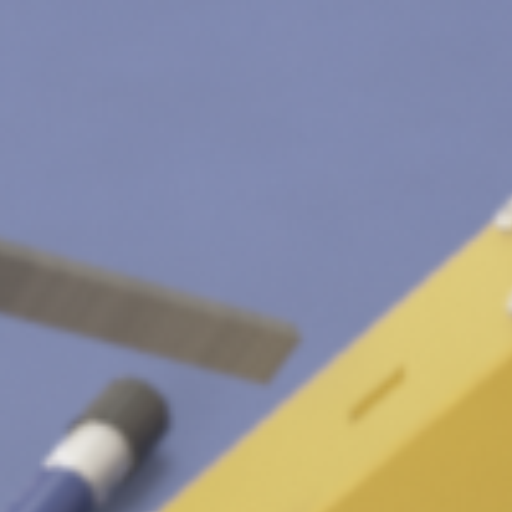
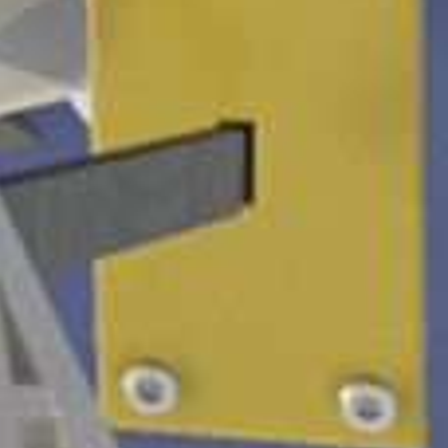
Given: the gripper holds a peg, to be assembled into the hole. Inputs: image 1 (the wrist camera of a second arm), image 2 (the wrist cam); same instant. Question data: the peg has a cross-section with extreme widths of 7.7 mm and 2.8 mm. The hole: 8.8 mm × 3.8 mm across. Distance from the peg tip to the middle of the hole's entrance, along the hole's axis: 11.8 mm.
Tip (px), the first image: (281, 355)
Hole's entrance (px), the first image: (377, 395)
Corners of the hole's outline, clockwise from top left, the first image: (350, 409), (403, 364), (404, 380), (350, 426)
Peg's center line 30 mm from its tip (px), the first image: (67, 295)
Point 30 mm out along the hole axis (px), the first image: (193, 232)
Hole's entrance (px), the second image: (235, 162)
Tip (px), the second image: (228, 170)
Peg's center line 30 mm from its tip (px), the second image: (62, 215)
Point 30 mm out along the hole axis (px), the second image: (223, 303)
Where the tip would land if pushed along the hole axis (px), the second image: (233, 122)
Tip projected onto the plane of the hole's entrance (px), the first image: (351, 417)
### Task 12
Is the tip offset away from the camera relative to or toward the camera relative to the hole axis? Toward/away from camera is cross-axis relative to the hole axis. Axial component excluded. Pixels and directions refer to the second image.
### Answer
Toward
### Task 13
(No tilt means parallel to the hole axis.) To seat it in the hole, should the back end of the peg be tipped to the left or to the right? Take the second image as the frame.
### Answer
right
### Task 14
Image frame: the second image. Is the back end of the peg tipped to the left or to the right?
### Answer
left
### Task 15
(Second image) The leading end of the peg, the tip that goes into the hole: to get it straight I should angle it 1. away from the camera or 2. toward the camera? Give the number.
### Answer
2
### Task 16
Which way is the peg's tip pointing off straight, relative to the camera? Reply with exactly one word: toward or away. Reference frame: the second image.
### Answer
away
